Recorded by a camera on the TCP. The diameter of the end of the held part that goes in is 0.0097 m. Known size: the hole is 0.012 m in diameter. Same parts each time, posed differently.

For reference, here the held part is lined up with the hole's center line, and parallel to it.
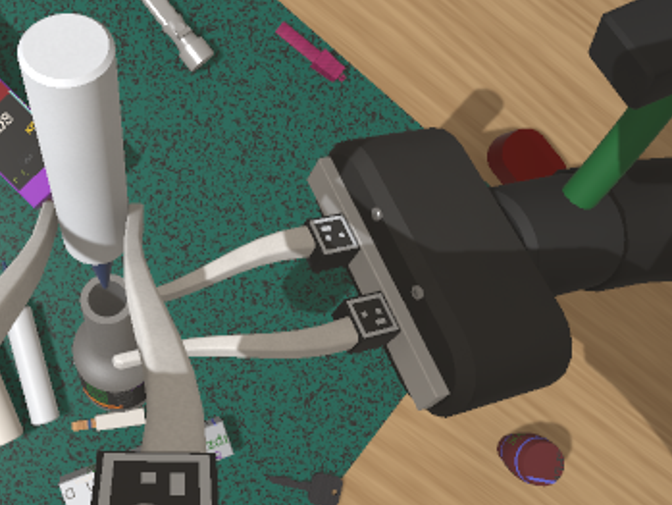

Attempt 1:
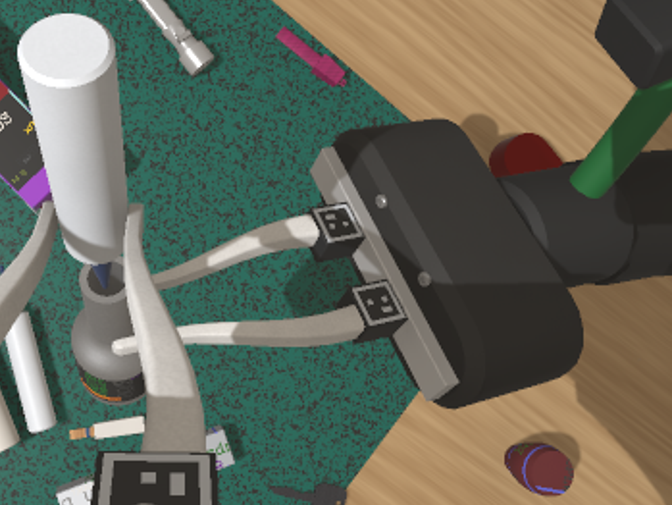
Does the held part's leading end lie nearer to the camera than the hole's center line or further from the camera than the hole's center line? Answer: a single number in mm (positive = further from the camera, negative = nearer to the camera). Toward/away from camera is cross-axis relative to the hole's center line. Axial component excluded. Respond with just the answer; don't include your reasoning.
-3
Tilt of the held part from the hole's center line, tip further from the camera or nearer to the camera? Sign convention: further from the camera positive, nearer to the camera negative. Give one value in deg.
2
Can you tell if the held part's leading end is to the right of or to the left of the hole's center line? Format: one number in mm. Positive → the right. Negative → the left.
-1
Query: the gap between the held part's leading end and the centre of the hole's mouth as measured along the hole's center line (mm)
1 mm
